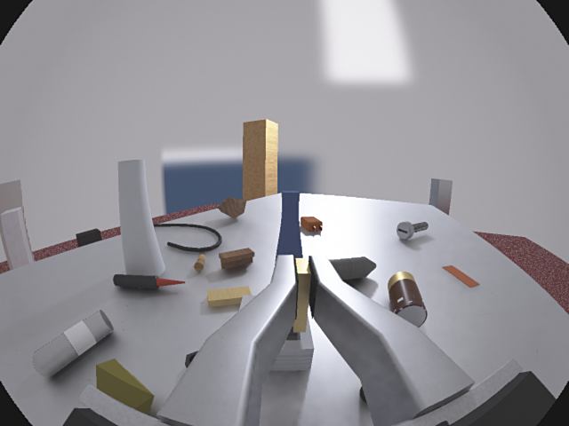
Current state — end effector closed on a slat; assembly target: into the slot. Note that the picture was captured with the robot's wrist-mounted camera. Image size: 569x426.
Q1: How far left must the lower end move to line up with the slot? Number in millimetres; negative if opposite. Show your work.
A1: Lower end at (298, 322), slot at (292, 329)
Gap along the axis ≈ 5.0 mm
Pushed straight in, it lands at (298, 328)
Its miss has a component of 5.6 px right
Scale that way ≈ 1.76 px/mm
Offset = 5.6 / 1.76 = 3.2 mm
=> 3.2
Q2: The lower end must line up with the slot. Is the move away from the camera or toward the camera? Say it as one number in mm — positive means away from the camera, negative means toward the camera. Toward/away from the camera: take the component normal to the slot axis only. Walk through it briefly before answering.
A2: Lower end at (298, 322), slot at (292, 329)
Gap along the axis ≈ 5.0 mm
Pushed straight in, it lands at (298, 328)
Its miss has a component of 0.8 px away from the camera
Scale that way ≈ 1.17 px/mm
Offset = 0.8 / 1.17 = 0.7 mm
=> -0.7
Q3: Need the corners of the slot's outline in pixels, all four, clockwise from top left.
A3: (285, 319), (298, 319), (300, 340), (286, 340)
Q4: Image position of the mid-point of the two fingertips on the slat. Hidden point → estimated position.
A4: (301, 273)
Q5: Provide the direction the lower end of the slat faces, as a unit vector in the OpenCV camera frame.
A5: [-0.01, 0.98, 0.22]
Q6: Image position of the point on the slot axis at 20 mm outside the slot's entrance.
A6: (293, 302)
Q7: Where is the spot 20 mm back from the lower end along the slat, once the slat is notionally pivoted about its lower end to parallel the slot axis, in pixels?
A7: (300, 294)
